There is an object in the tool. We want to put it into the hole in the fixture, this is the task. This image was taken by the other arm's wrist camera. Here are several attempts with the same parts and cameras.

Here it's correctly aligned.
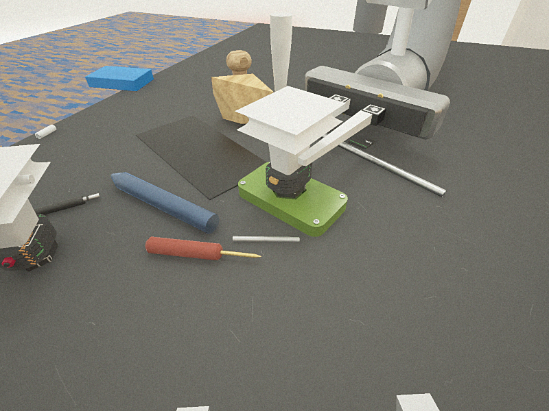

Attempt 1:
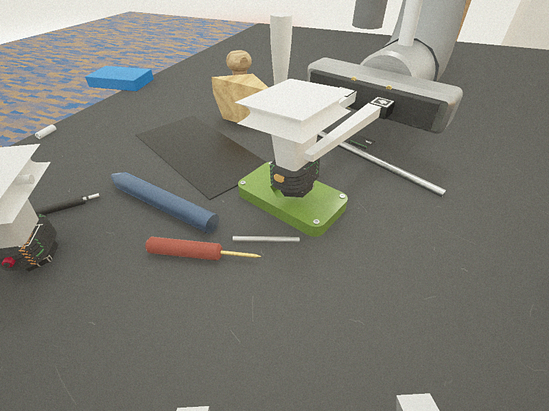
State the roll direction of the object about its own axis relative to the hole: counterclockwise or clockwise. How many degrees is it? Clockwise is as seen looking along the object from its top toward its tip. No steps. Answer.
Counterclockwise, 1 deg
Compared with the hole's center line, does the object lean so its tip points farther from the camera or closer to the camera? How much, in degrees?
Closer, 3 deg
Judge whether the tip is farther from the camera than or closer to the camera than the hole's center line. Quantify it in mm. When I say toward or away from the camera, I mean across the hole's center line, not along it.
Closer, 14.2 mm
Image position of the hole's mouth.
(288, 188)
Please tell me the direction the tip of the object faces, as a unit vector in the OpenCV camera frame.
[0.04, 0.78, 0.62]
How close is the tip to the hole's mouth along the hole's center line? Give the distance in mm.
12.0 mm

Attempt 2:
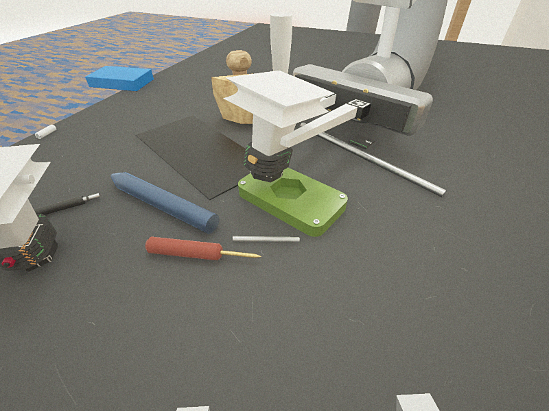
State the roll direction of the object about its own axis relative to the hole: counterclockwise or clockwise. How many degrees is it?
0 deg
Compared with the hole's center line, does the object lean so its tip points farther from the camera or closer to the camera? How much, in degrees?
Closer, 4 deg
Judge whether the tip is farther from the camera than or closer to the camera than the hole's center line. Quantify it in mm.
Farther, 3.6 mm
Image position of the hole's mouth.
(288, 188)
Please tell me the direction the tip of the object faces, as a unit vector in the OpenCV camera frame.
[-0.19, 0.78, 0.60]
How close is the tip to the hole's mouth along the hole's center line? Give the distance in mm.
12.8 mm
